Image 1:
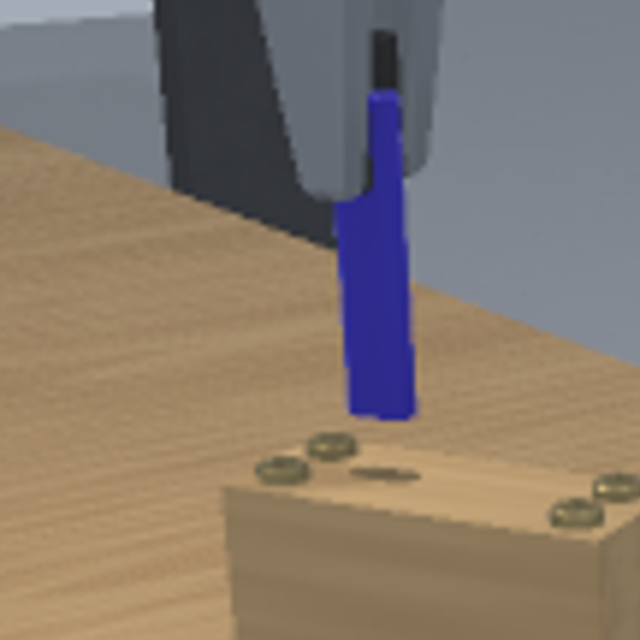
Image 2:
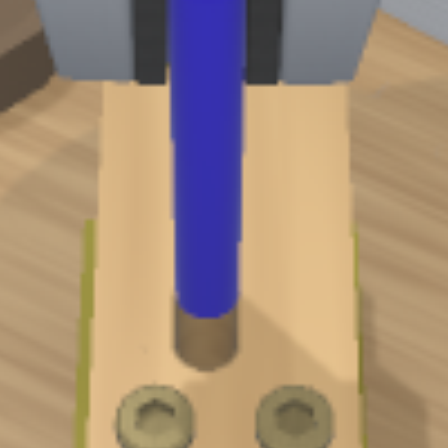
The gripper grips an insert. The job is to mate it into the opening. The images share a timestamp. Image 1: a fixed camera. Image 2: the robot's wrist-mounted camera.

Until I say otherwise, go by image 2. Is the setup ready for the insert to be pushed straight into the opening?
Yes. It's lined up and straight, so guide it straight in.
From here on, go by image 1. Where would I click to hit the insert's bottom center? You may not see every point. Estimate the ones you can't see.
(382, 413)
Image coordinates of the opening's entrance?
(386, 472)
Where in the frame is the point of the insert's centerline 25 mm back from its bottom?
(370, 212)
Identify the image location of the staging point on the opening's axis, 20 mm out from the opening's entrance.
(376, 316)
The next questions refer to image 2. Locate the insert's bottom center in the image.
(207, 271)
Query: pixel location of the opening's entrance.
(206, 320)
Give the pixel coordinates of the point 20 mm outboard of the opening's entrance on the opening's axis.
(207, 187)
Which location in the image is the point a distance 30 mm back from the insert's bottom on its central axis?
(207, 39)
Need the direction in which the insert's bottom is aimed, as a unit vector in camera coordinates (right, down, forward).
[-0.05, 0.54, 0.84]
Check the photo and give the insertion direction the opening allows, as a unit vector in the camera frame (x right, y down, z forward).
[-0.06, 0.54, 0.84]
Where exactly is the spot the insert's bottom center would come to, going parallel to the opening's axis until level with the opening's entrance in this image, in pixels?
(207, 319)
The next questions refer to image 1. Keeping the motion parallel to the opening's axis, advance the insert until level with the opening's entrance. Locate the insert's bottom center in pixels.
(386, 473)
